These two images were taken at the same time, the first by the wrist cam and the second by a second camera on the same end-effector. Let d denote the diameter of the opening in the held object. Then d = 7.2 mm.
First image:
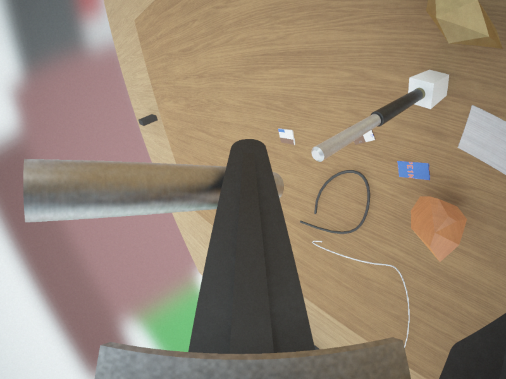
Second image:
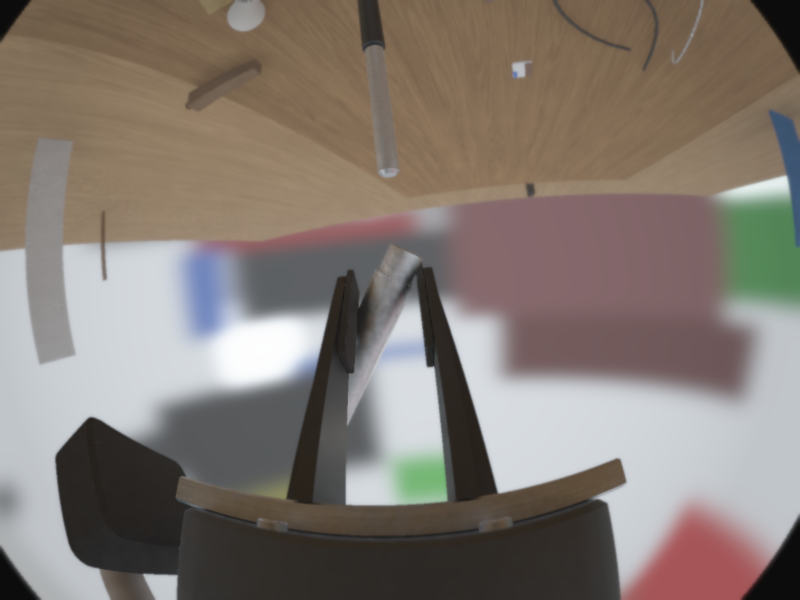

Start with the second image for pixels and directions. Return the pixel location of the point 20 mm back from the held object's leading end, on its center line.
[380, 309]

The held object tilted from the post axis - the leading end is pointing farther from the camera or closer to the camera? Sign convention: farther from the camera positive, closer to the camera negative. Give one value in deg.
-2

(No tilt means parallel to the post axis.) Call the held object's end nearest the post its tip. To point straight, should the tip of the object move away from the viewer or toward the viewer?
away

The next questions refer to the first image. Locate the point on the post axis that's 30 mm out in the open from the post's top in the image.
[262, 187]

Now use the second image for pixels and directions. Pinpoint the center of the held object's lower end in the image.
[406, 250]

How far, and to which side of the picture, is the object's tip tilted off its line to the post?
30° to the right

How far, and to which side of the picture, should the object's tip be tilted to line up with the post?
30° to the left

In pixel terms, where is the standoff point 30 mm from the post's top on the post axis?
[399, 268]

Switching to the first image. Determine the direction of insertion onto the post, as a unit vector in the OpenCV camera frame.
[0.77, -0.45, 0.46]

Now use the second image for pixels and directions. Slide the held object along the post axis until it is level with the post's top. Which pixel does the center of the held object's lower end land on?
[398, 174]

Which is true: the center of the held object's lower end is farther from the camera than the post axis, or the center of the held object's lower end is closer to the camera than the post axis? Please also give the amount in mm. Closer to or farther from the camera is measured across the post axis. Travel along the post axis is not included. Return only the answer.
0.1 mm closer

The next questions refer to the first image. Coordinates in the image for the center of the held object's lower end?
[272, 186]

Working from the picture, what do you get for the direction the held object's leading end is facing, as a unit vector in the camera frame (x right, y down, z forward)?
[0.67, -0.02, 0.74]

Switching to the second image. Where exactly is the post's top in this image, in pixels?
[389, 175]

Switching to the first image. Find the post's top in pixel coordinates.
[315, 155]

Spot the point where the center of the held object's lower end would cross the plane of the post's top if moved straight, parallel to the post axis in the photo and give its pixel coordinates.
[315, 160]

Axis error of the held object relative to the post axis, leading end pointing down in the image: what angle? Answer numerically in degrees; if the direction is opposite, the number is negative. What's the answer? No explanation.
18

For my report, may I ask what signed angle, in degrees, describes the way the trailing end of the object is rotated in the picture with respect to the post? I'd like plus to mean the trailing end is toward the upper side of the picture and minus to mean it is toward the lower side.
+18°
